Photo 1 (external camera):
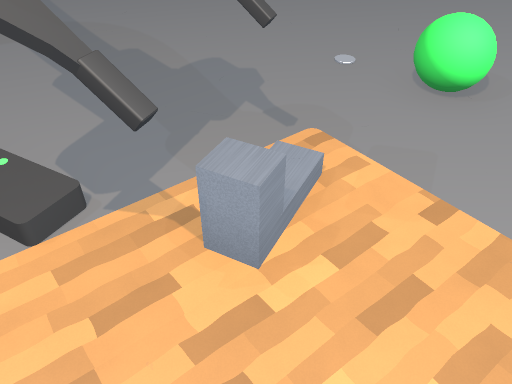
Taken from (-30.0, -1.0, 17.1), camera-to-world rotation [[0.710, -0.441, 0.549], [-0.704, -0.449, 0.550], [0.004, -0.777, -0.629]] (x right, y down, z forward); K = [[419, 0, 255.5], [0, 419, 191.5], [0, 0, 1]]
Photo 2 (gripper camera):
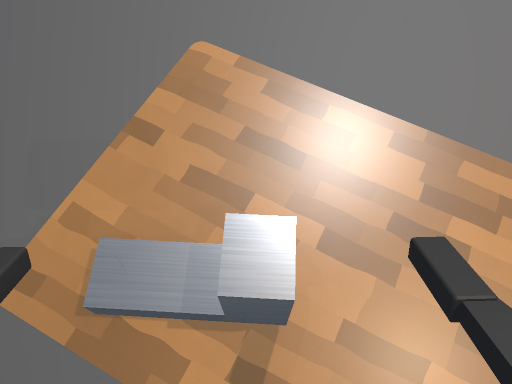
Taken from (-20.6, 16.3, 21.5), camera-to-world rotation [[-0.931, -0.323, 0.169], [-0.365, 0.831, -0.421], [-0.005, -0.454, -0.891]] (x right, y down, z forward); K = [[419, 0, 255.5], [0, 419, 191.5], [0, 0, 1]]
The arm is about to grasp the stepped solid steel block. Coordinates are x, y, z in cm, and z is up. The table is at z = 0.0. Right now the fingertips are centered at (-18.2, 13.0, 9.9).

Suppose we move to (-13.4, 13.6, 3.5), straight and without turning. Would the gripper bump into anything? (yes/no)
yes
